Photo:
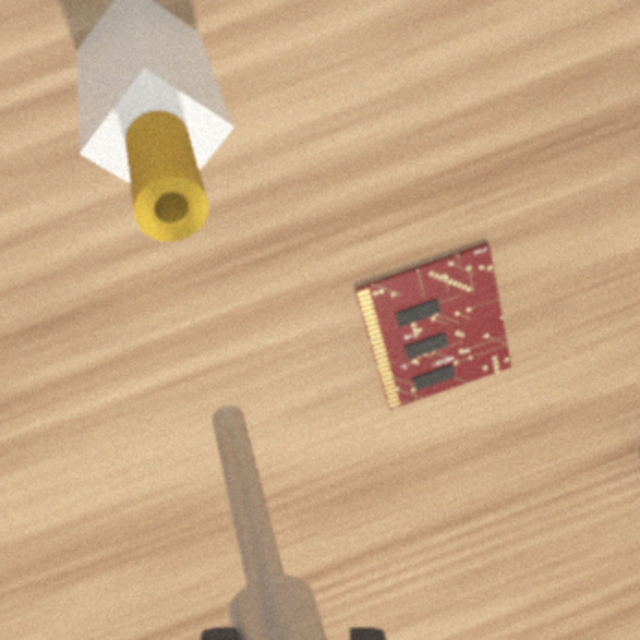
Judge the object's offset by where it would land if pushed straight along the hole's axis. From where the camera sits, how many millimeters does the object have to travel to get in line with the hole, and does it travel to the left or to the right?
2 mm, to the left
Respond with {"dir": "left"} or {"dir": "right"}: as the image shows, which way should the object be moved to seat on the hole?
{"dir": "left"}
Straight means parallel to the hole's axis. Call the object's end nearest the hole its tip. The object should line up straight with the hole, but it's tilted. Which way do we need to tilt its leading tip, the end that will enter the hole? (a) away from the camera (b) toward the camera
b
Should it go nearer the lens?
Yes
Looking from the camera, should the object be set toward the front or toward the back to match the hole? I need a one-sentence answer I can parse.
It should be set toward the front.
